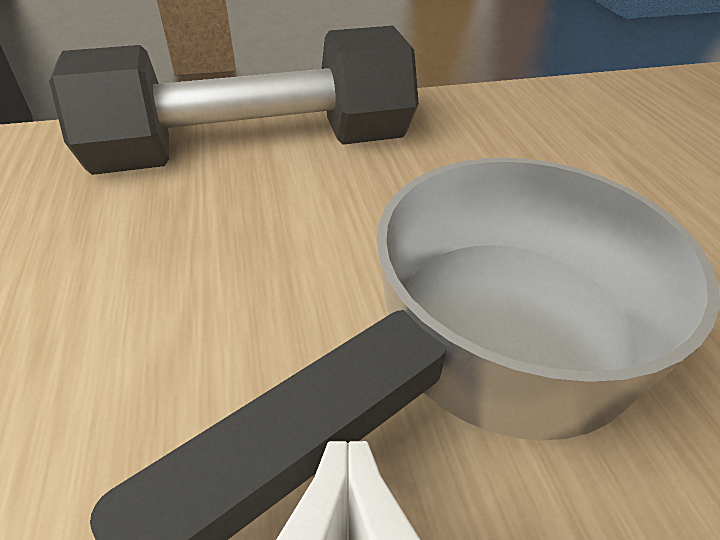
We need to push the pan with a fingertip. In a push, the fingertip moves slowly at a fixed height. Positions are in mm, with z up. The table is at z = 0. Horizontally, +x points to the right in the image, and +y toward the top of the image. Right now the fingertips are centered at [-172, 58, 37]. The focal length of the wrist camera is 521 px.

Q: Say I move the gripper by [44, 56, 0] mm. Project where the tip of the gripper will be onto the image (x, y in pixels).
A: [484, 317]

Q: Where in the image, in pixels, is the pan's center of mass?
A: [507, 308]

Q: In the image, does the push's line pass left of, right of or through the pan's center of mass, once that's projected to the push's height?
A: Through it

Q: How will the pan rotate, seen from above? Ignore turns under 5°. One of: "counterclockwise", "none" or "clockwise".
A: none

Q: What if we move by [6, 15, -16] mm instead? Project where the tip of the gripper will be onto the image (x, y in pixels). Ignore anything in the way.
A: [368, 456]
